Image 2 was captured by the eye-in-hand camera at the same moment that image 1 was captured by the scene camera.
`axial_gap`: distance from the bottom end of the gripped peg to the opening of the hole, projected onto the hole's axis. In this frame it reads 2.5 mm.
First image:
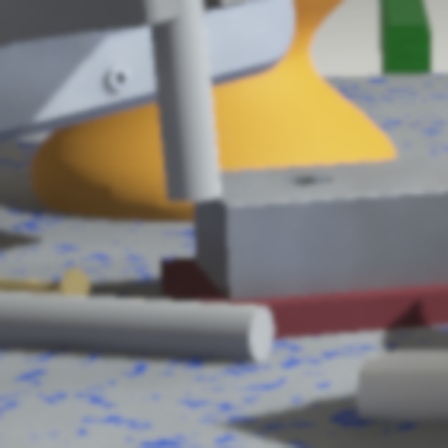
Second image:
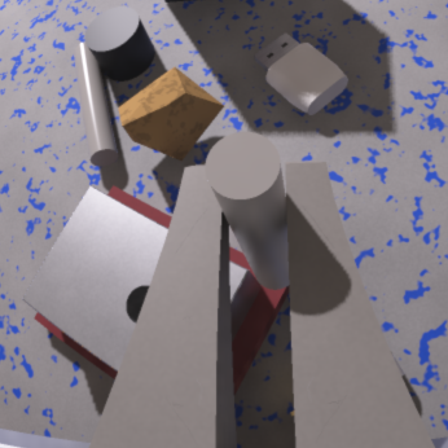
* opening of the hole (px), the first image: [305, 180]
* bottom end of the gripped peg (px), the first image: [193, 196]
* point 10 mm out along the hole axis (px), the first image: [303, 126]
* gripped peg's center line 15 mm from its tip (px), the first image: [185, 111]
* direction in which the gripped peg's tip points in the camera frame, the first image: [0.06, 0.97, 0.23]
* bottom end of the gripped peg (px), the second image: [275, 268]
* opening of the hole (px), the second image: [144, 305]
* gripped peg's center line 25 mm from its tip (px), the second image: [263, 232]
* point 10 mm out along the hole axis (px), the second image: [126, 296]
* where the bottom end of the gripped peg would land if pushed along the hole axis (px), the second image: [277, 271]
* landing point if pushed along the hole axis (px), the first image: [194, 209]
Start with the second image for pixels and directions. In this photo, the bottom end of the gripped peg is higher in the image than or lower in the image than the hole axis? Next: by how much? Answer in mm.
higher, 8.5 mm
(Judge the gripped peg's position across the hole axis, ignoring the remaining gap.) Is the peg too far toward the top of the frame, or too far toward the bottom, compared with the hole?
Too far toward the top
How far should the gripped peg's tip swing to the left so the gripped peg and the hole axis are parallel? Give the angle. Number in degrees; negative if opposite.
-4
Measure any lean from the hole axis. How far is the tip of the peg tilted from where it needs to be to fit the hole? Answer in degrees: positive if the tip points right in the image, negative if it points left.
-4°
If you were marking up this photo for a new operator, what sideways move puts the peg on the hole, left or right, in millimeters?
Left, 31.0 mm
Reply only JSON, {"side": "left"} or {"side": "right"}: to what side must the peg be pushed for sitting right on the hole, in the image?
{"side": "left"}
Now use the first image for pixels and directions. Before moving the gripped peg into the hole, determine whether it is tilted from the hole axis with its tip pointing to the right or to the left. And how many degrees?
right, 3 degrees
